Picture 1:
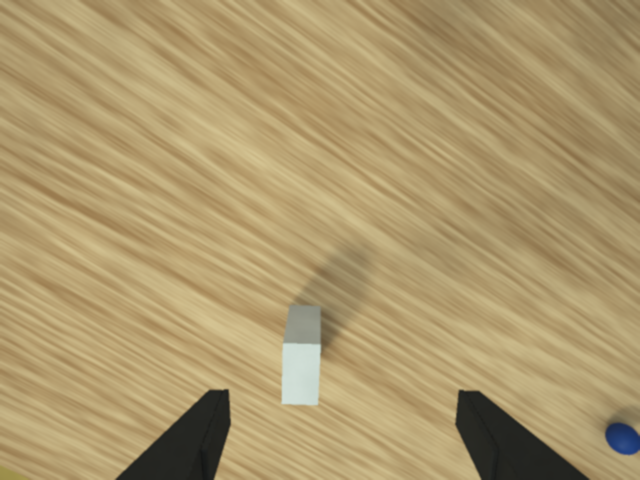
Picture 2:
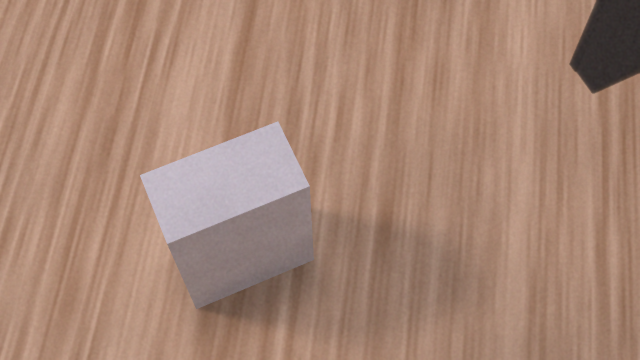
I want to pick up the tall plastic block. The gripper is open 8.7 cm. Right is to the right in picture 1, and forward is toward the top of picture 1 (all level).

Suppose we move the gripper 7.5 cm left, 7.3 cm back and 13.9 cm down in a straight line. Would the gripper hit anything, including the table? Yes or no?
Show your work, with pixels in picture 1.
Path of the gripper's tip: (343, 406) to (232, 371)
Height above the table: 18.5 cm to 4.6 cm
After 15.0 cm, a finger hits the tall plastic block at (304, 365).
Answer: Yes
